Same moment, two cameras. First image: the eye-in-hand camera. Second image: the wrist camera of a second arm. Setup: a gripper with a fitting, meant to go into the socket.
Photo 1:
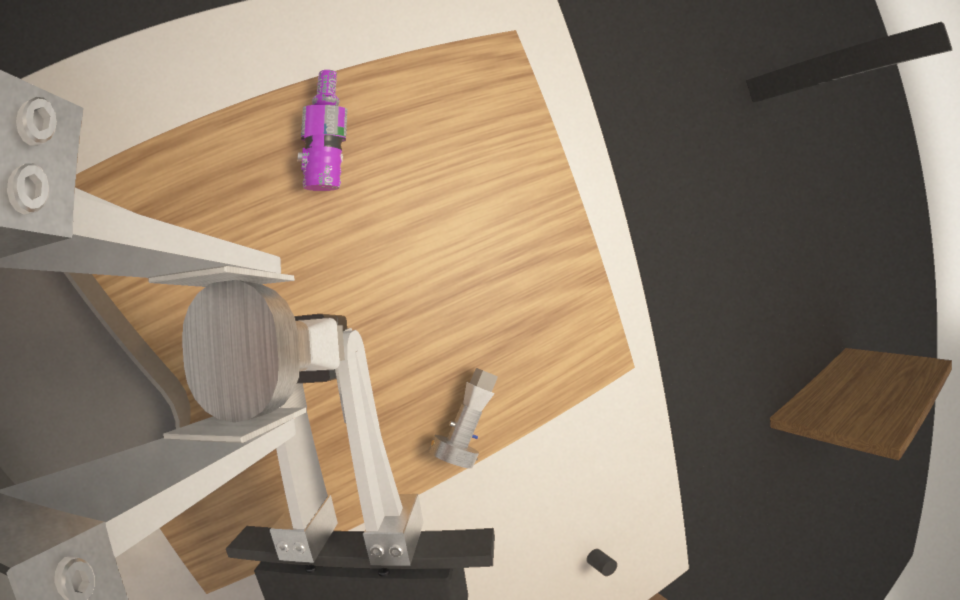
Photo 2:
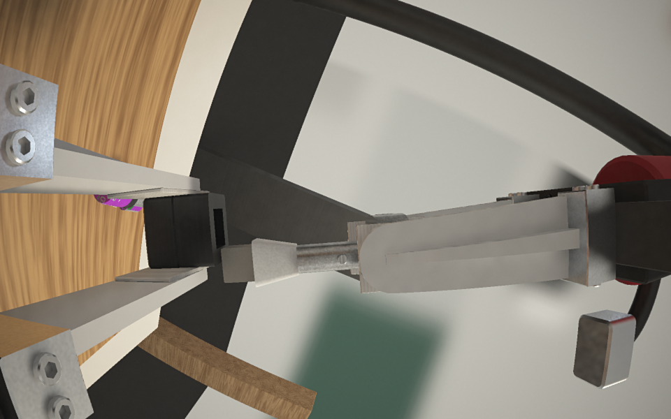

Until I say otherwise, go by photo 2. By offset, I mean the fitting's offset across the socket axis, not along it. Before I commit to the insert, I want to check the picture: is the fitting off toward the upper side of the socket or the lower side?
It's off toward the lower side in the picture.
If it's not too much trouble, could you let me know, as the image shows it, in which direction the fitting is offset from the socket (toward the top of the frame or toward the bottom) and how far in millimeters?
Toward the bottom of the frame, 13 mm
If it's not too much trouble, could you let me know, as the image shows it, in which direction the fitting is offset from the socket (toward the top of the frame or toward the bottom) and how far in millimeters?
Toward the bottom of the frame, 13 mm
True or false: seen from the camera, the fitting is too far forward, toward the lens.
False
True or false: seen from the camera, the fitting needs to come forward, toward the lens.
True
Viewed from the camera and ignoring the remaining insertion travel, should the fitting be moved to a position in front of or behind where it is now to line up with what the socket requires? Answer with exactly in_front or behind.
in_front
